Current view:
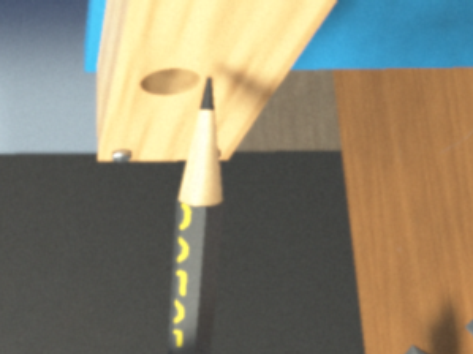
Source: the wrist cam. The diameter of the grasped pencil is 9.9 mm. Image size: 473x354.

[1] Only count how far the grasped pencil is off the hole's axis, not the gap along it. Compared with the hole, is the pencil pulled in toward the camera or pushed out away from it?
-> Pulled in

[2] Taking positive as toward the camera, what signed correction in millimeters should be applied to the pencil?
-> -5.6 mm

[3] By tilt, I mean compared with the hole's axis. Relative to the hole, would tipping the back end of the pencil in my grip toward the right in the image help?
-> Yes

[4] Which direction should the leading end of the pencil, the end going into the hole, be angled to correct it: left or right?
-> left

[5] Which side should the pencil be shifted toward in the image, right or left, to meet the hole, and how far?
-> Left, 7.4 mm

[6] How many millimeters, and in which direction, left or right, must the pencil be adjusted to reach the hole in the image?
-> 7.4 mm, left

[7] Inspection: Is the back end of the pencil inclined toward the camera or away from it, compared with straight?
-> The back end is inclined 34.5° away from the camera.

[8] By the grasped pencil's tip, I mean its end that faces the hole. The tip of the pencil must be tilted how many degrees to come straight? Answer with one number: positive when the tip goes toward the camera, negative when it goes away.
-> -34.5°
